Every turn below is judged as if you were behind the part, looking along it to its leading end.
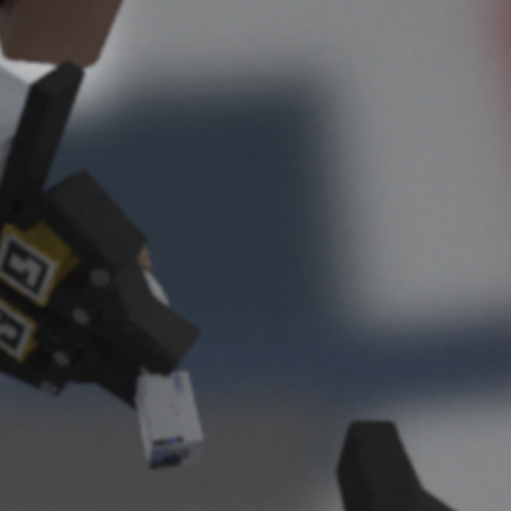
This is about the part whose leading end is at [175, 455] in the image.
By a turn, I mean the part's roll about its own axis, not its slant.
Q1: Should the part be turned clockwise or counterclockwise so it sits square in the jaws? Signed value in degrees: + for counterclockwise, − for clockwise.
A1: 16.9
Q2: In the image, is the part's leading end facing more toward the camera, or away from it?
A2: toward
